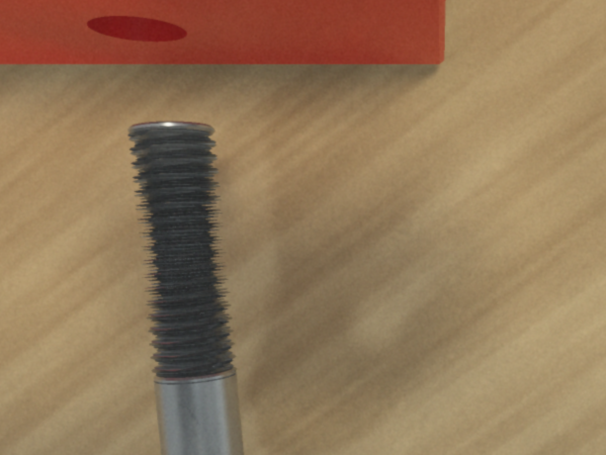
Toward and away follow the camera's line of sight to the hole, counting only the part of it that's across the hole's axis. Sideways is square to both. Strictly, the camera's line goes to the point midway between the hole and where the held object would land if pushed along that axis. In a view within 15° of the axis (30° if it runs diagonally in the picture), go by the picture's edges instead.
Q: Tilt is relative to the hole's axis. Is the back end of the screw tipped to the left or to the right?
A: right
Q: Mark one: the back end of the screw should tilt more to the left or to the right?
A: left
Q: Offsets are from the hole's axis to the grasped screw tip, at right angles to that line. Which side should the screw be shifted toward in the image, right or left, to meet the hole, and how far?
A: Left, 3.7 mm
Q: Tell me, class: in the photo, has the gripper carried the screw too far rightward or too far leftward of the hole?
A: It has carried it too far rightward.
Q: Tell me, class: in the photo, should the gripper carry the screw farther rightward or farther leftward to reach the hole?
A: It should carry it farther leftward.
